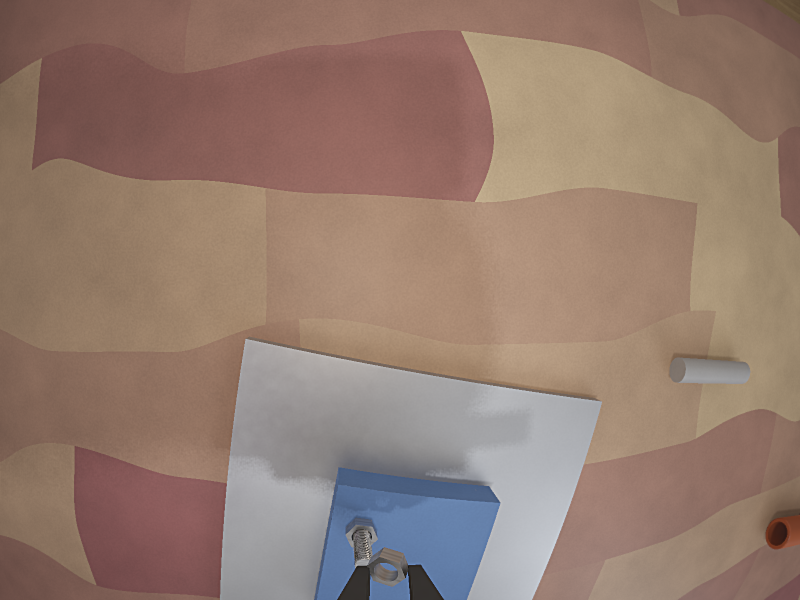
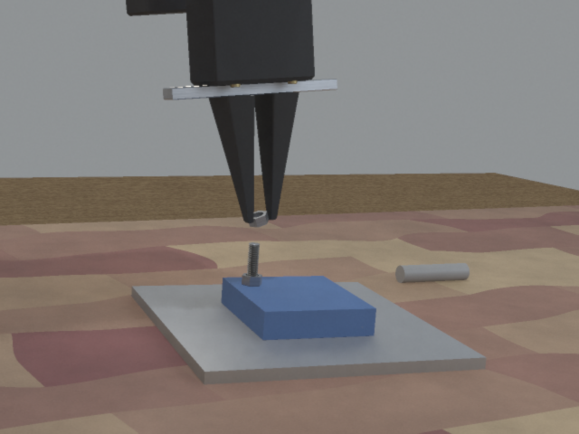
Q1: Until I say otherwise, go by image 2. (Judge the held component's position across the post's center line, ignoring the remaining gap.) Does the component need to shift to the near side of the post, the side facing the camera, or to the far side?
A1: near
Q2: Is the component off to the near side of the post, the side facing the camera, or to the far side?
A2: far
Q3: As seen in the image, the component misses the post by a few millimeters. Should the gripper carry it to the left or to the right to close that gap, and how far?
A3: To the left, 2.0 mm
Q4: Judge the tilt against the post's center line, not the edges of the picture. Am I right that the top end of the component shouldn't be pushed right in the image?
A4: No
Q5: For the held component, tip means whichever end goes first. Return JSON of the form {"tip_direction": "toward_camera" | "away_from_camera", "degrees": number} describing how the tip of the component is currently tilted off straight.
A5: {"tip_direction": "away_from_camera", "degrees": 12}
